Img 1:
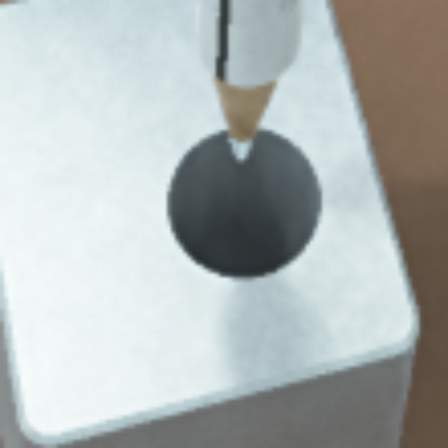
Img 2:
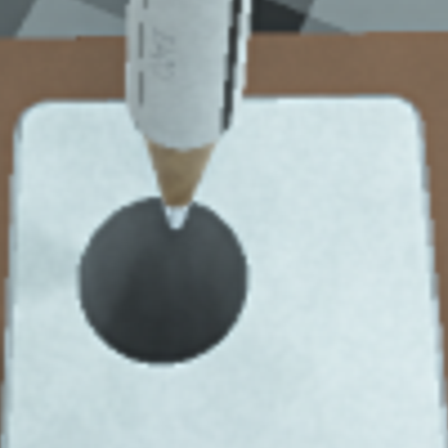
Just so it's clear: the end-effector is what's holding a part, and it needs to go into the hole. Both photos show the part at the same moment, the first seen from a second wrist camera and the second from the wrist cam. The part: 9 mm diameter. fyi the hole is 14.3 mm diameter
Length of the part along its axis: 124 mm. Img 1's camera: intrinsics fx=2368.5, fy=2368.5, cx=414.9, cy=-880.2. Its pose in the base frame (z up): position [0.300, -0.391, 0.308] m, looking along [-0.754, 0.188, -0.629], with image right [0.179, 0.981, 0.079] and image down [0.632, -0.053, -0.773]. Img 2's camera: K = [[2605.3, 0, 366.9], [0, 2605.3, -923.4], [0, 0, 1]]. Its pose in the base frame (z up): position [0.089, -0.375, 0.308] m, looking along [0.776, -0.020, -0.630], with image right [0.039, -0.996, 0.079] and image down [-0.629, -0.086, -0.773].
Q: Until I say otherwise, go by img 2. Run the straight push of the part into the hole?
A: Yes. It's lined up and straight, so guide it straight in.
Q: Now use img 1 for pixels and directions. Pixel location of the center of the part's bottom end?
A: [240, 155]
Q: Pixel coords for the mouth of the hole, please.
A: [244, 200]
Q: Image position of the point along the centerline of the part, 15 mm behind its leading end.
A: [246, 69]
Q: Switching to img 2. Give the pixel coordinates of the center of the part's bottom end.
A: [175, 224]
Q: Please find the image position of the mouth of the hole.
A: [163, 278]
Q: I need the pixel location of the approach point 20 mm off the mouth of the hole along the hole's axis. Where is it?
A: [170, 156]
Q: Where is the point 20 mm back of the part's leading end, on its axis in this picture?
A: [183, 95]
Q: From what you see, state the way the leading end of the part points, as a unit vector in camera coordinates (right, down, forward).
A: [-0.08, 0.77, 0.63]
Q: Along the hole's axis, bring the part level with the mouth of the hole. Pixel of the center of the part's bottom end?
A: [171, 276]
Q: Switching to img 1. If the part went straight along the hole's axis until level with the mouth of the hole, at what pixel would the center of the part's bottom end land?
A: [237, 203]
